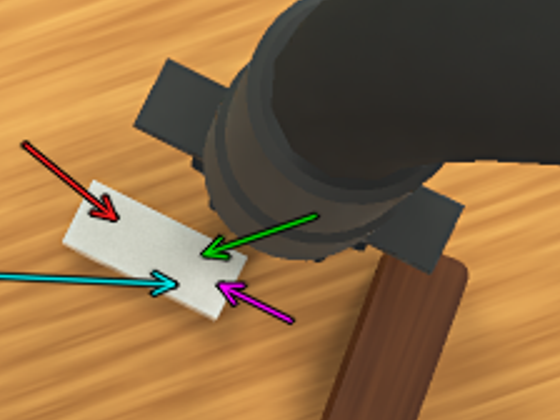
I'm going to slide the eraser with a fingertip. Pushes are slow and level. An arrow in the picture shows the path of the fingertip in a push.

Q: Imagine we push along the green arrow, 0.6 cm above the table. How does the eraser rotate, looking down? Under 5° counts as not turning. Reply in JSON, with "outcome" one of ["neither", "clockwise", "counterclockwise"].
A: {"outcome": "clockwise"}

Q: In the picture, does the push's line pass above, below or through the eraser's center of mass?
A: Below it

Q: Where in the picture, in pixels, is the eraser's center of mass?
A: [154, 250]

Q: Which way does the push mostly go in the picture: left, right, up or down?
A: left

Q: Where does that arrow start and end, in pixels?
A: From [315, 216] to [205, 254]
